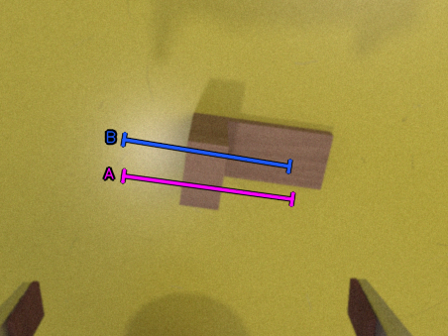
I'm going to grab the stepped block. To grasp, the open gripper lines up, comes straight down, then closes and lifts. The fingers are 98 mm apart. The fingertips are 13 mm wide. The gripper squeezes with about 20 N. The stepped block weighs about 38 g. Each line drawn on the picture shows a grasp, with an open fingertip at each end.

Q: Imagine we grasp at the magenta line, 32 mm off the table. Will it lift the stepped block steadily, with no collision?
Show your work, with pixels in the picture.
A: Open fingertips: [123, 176] and [292, 199]
Way in: clear.
The fingers overlap it by 25 mm from their tips.
Width at the pads: 20 mm
Once gripped, the pads press on it head-on.
Weight: about 38 g
Center of mass: [229, 156], 21 mm horizontally from the middle of where it's gripped
The pads can hold that.
Answer: Yes
